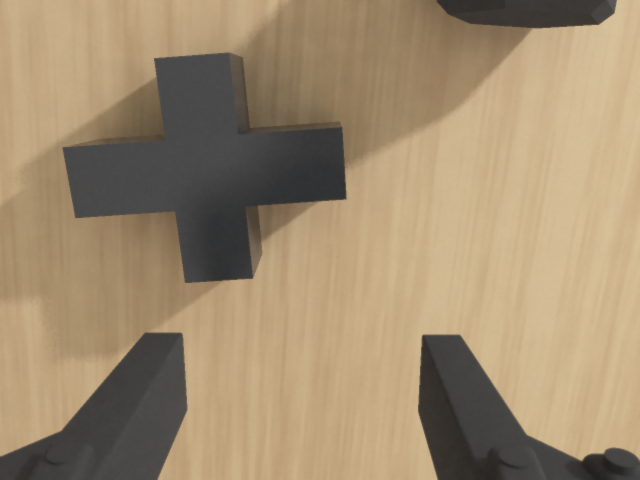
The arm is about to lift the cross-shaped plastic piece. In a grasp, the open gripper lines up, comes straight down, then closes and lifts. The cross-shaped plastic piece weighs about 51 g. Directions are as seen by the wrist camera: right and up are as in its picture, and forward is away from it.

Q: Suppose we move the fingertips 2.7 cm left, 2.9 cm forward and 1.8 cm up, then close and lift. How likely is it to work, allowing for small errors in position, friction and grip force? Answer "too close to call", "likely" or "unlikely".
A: too close to call

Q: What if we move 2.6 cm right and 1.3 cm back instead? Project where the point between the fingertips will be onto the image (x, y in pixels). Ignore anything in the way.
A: (425, 387)

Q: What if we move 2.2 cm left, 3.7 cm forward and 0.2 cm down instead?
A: (230, 350)

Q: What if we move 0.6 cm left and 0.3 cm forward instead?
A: (278, 371)

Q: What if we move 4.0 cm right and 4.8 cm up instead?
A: (475, 163)

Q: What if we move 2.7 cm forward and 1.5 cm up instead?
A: (304, 298)
